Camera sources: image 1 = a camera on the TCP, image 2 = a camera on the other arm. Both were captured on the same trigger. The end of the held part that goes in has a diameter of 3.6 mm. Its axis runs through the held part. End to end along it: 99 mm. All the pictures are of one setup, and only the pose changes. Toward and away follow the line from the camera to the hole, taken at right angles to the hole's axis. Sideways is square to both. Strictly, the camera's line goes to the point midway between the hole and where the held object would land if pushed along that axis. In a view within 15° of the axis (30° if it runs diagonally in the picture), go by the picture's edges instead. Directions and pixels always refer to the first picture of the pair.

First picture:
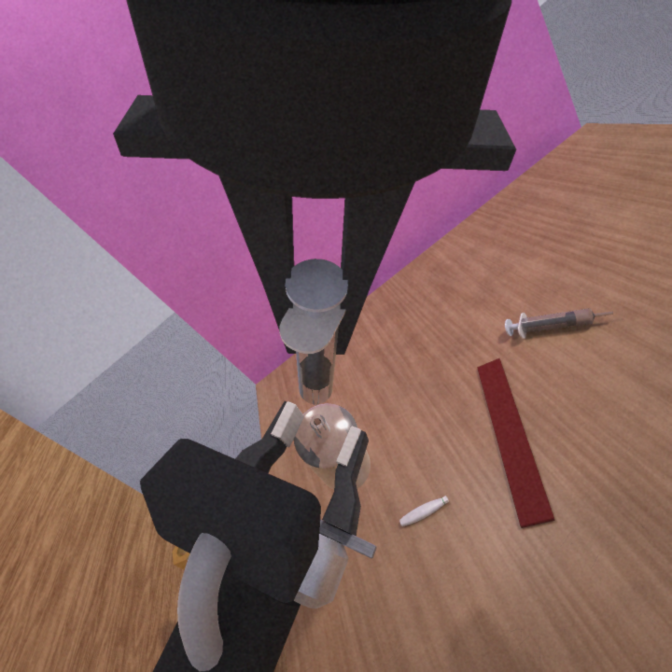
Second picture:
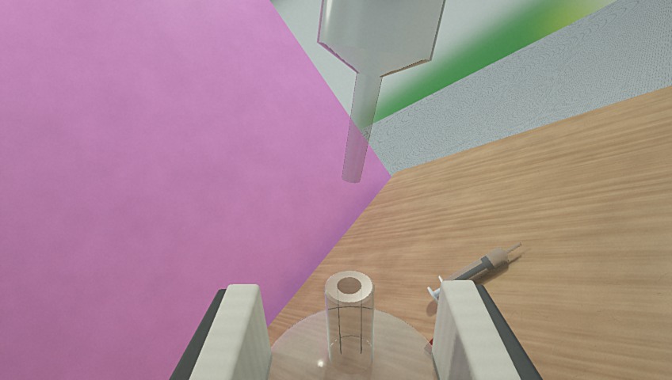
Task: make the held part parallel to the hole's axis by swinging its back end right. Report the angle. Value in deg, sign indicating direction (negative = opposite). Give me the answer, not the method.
-10.2
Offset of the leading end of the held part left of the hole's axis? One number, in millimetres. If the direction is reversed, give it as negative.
-4.2

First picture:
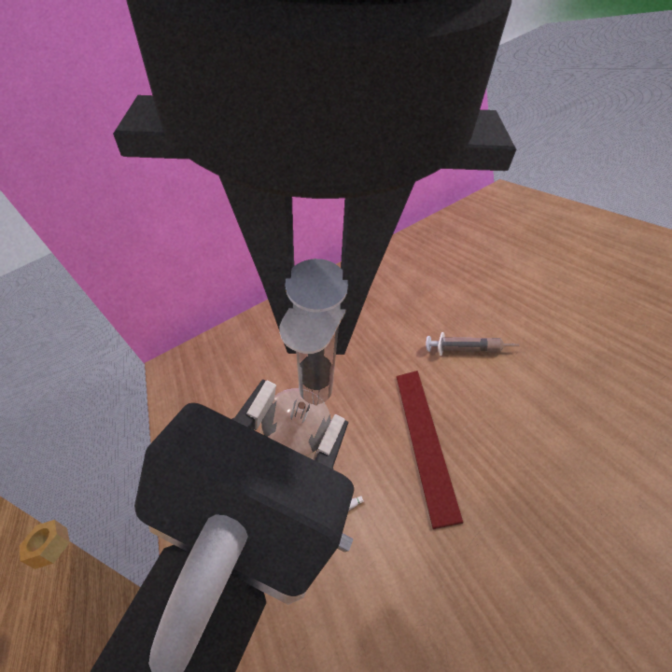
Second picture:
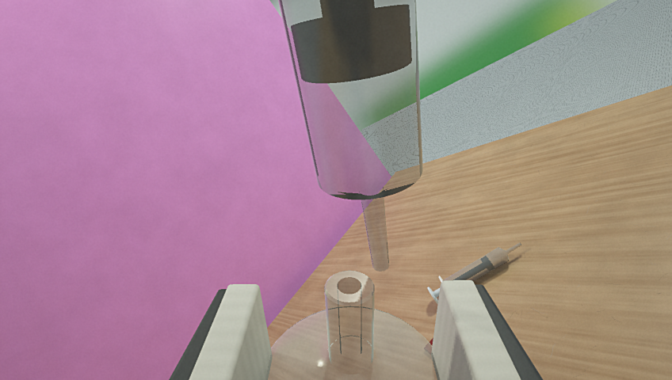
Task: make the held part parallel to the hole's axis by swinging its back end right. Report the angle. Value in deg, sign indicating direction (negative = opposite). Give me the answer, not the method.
7.4
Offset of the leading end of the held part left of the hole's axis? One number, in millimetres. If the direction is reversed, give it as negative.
-6.1
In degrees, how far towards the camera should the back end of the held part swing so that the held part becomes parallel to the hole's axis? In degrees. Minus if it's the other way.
-2.4

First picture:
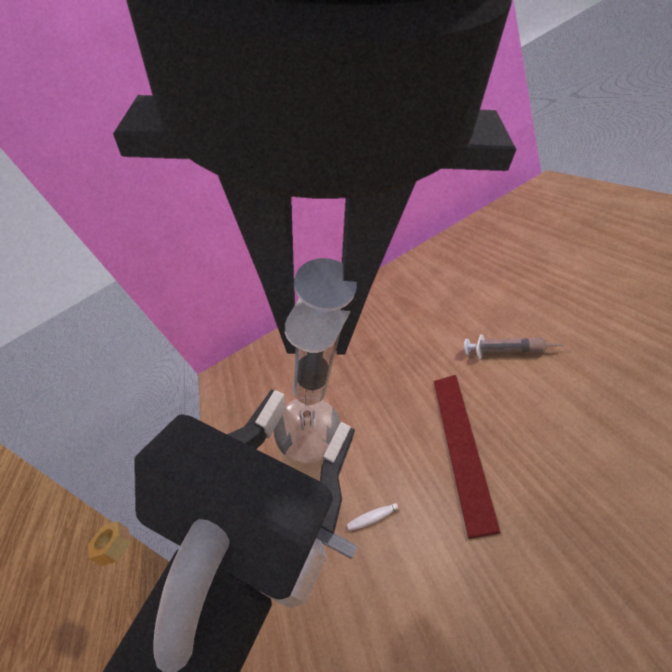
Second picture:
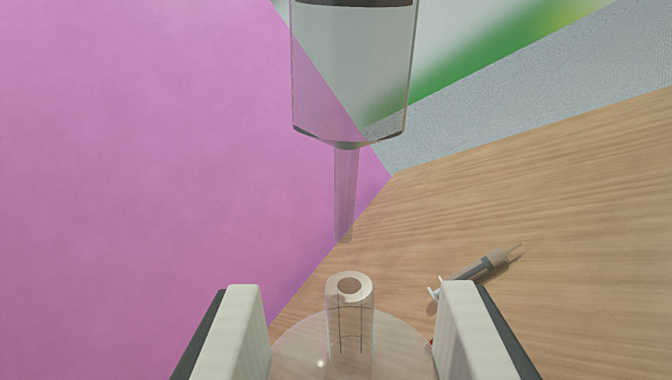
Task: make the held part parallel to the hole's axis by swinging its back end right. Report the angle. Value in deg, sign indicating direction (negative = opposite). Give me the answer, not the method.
-4.2
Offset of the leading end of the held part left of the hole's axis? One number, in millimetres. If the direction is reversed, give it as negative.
-0.6
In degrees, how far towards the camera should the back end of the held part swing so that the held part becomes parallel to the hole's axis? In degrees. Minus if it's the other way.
-0.5

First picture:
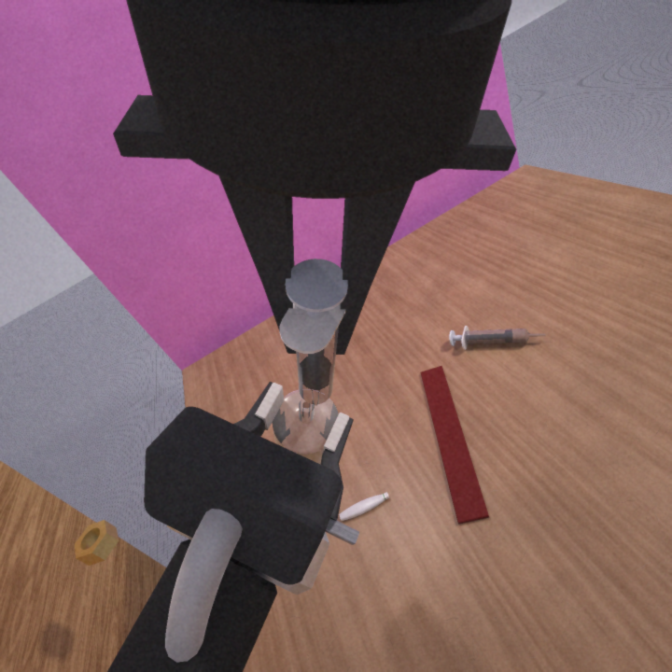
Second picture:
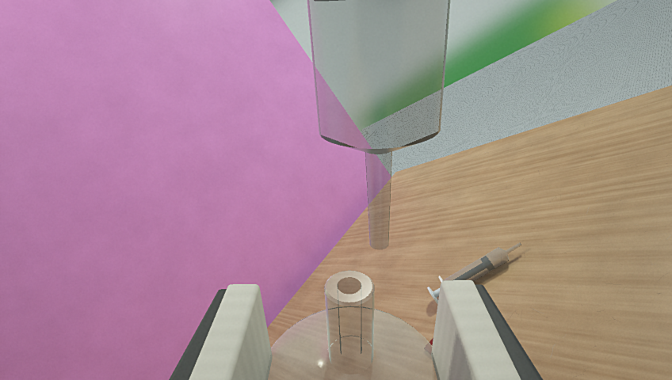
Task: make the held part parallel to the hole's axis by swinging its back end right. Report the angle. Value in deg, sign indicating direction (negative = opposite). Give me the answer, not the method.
1.7
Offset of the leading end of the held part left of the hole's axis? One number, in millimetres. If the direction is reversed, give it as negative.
-4.5
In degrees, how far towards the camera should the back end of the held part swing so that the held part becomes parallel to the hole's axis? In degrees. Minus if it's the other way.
-0.1
